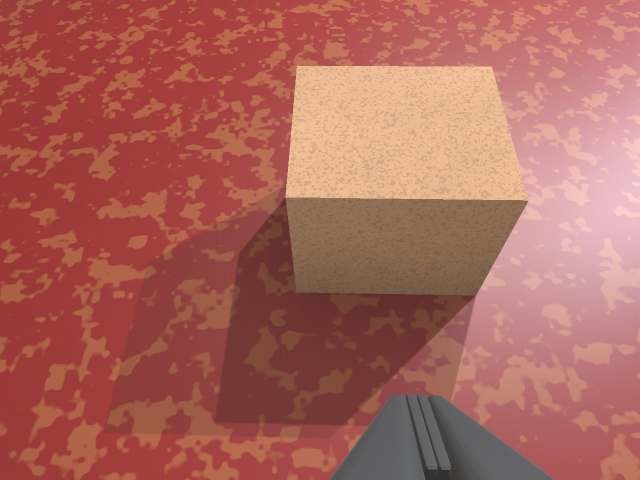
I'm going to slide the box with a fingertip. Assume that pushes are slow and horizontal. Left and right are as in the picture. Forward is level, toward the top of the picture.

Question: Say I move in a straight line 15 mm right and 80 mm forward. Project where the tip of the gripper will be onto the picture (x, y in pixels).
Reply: (432, 182)

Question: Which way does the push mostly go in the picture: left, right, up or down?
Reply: up

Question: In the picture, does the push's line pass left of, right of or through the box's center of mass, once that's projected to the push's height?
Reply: Right of it

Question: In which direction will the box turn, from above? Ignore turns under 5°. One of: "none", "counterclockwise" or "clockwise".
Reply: counterclockwise

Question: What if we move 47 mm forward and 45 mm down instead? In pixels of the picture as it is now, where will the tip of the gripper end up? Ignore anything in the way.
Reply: (383, 325)

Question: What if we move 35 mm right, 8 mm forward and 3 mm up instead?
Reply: (549, 386)
